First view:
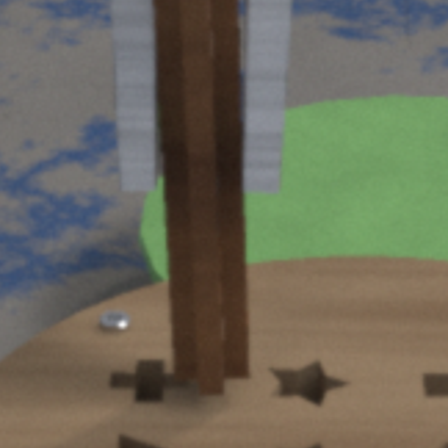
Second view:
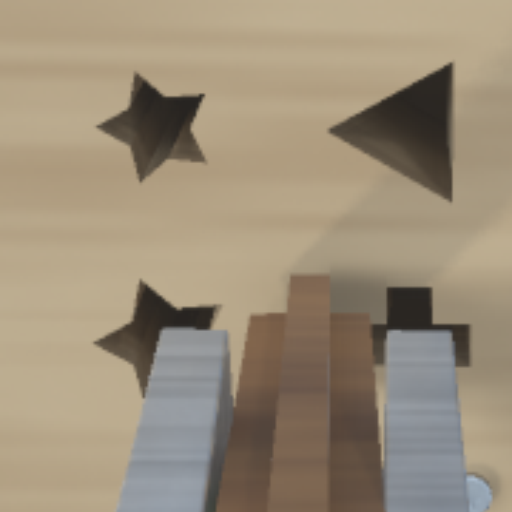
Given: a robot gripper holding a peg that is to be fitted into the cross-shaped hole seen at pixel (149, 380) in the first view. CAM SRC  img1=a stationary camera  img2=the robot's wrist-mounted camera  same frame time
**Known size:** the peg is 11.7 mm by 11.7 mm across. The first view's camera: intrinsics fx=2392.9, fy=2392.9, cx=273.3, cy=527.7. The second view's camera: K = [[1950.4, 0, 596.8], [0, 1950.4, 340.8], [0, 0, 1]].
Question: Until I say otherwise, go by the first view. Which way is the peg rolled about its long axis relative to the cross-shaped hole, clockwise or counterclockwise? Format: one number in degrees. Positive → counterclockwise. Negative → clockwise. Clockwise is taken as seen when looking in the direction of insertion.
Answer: 0.0
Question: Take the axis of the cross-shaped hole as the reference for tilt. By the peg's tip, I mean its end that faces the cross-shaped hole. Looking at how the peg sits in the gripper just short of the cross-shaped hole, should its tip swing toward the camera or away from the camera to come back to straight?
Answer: Its tip should swing 6.2° toward the camera.
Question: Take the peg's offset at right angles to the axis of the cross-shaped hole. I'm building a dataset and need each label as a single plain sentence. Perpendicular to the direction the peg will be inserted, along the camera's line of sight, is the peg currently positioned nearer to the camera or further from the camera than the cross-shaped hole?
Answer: It is positioned nearer to the camera.
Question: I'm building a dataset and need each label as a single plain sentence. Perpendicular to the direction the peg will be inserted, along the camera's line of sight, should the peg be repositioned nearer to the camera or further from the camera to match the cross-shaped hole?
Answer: It should be repositioned further from the camera.
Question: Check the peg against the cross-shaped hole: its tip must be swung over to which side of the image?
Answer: Left
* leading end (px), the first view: [212, 374]
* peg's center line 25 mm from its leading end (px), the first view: [206, 242]
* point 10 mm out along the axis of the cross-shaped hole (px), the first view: [149, 325]
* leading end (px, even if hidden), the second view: [310, 330]
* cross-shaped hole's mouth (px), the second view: [409, 345]
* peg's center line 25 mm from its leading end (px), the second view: [307, 399]
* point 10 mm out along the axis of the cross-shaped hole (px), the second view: [409, 381]
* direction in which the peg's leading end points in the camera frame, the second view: [-0.13, -0.24, 0.96]
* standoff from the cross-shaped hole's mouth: 0.0028 m
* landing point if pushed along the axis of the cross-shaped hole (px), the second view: [311, 320]
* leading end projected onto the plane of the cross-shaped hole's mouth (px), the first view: [212, 390]
